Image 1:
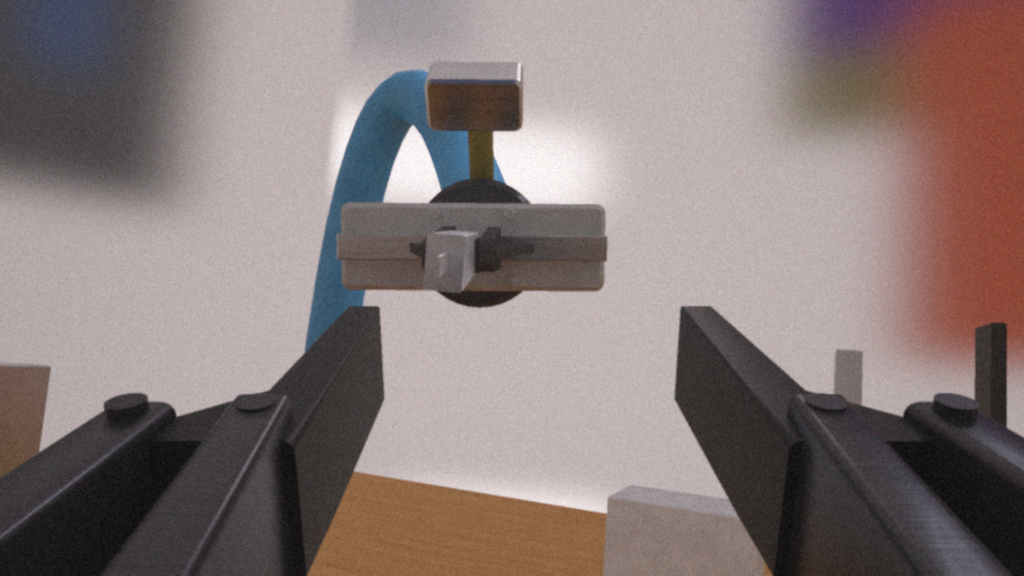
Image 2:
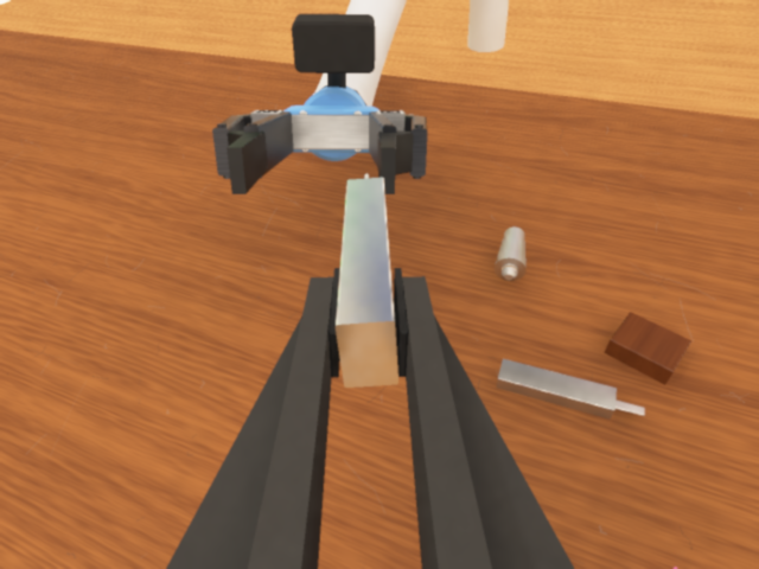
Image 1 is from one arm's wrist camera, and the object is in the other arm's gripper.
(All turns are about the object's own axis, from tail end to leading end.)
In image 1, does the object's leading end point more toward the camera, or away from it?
Toward
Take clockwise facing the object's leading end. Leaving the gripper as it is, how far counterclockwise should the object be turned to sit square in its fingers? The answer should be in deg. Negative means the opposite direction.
4
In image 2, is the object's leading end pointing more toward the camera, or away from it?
Away
